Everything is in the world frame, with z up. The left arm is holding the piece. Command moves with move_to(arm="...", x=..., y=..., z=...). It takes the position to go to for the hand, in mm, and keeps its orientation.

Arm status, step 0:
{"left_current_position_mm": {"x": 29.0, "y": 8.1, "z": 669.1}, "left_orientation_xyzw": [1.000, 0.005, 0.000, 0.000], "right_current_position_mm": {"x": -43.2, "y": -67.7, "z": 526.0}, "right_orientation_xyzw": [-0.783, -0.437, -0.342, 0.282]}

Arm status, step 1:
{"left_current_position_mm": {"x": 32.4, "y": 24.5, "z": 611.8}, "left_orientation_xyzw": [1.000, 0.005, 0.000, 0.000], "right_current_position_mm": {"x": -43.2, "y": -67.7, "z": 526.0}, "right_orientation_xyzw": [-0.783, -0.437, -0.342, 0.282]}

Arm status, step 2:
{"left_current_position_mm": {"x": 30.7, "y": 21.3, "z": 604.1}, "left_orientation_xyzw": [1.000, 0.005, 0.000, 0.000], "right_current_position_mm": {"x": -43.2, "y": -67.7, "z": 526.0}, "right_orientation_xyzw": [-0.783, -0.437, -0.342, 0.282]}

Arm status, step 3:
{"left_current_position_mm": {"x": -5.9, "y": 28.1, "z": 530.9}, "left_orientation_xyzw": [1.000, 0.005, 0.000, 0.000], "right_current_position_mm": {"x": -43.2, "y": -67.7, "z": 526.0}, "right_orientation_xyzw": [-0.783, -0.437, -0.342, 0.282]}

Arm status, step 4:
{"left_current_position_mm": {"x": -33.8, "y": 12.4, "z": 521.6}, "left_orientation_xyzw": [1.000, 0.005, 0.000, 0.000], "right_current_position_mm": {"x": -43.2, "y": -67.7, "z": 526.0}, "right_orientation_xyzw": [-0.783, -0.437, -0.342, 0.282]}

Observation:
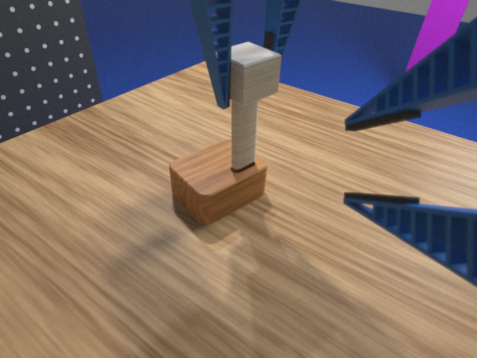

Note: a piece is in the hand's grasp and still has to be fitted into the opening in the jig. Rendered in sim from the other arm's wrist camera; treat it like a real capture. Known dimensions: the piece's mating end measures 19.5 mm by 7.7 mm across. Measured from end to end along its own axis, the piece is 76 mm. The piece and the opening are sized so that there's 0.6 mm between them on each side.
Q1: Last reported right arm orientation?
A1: [-0.783, -0.437, -0.342, 0.282]
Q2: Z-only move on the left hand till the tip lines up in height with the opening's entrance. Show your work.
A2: Now at {"x": -33.8, "y": 12.4, "z": 521.6}
Move by {"x": 0.0, "y": 0.0, "z": -3.4}
x: -33.8 + 0.0 = -33.8
y: 12.4 + 0.0 = 12.4
z: 521.6 - 3.4 = 518.2
Final answer: move_to(arm="left", x=-33.8, y=12.4, z=518.2)
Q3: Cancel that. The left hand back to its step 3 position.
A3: move_to(arm="left", x=-5.9, y=28.1, z=530.9)
